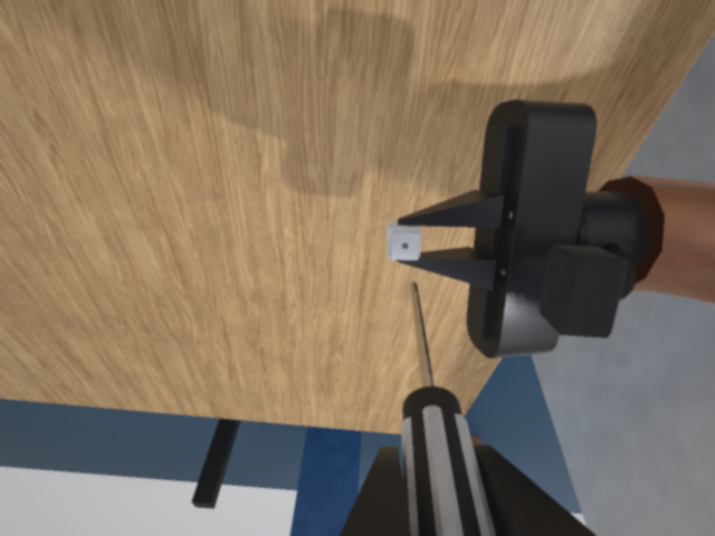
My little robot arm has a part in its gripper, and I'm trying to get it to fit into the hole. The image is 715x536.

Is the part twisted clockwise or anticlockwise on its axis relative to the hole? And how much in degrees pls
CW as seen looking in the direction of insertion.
Unclear from this view: somewhere between 25° clockwise and 21° anticlockwise. A closer look or another angle would help.
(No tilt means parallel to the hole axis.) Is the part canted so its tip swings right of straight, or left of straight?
Right
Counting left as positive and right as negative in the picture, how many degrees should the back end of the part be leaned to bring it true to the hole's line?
-3°
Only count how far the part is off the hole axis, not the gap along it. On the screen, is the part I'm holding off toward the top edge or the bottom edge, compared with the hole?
bottom
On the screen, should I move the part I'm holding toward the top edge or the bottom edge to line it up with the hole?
top
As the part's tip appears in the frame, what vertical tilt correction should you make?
Tip tilted down
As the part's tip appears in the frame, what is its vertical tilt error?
Tip tilted up
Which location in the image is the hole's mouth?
x=405, y=246
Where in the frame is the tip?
x=413, y=284
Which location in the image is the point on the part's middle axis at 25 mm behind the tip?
x=417, y=314
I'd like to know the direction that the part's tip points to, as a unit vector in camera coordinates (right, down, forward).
[0.06, -0.36, 0.93]
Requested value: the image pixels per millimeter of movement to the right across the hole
1.8
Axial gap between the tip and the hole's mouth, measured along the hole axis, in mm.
Unclear when looking along the axis: about 42 to 64 mm. A side view would help.
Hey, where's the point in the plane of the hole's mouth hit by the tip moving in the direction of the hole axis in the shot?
x=401, y=250
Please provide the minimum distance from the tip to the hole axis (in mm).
3 mm
